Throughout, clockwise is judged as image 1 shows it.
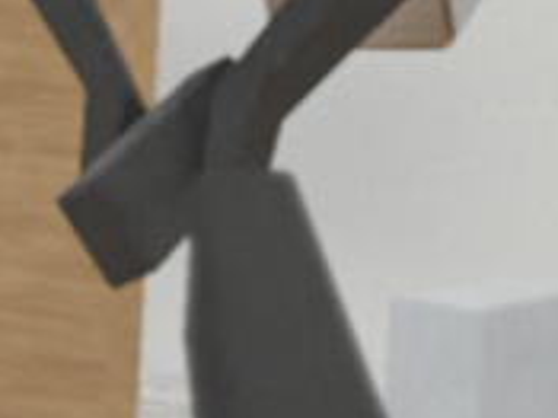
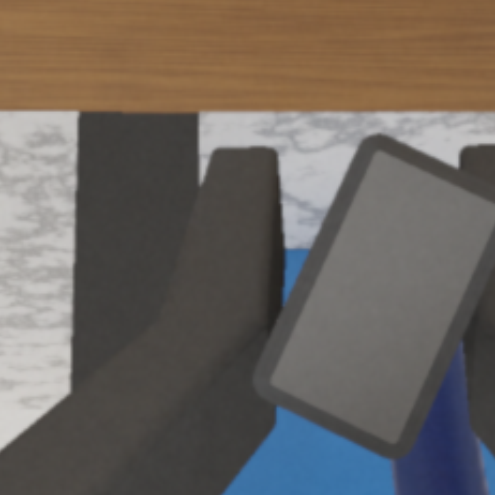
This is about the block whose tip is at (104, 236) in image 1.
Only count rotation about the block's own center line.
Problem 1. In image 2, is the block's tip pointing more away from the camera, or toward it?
Away

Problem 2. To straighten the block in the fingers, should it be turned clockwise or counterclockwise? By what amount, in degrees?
Clockwise, 26 degrees

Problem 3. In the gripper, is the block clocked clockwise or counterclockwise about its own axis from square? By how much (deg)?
Counterclockwise, 26 degrees
